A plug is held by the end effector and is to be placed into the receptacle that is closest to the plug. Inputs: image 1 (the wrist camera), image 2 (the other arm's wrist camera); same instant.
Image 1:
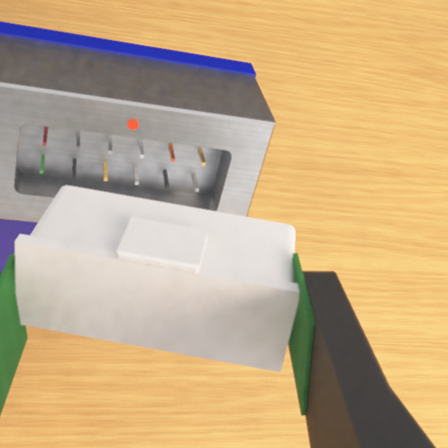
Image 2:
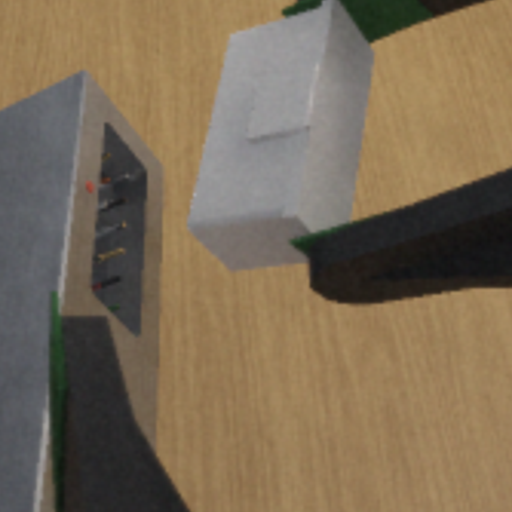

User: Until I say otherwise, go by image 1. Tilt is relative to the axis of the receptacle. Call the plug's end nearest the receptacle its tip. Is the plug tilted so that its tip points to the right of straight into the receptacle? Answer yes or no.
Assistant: yes
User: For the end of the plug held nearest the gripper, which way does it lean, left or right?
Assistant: left
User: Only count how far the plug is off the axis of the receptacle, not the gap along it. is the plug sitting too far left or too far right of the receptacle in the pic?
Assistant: too far right
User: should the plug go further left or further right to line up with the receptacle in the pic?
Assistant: further left
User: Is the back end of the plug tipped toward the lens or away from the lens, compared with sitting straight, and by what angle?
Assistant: Toward the lens, 6.0°
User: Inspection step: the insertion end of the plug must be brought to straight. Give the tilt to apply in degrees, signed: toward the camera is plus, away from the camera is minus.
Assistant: 6.0°
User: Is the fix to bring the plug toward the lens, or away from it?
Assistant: Toward the lens, 2.0 mm.
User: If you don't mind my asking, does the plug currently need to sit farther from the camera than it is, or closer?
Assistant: closer
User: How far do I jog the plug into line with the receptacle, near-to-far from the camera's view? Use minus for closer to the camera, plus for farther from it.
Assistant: -2.0 mm
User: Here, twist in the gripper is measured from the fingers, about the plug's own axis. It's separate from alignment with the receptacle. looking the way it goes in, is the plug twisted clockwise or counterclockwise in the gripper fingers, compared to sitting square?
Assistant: clockwise
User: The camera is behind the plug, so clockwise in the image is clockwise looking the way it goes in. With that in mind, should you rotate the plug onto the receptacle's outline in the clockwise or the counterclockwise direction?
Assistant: Rotate it in the clockwise direction.
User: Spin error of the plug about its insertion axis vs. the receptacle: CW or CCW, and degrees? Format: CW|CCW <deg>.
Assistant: CCW 5.3
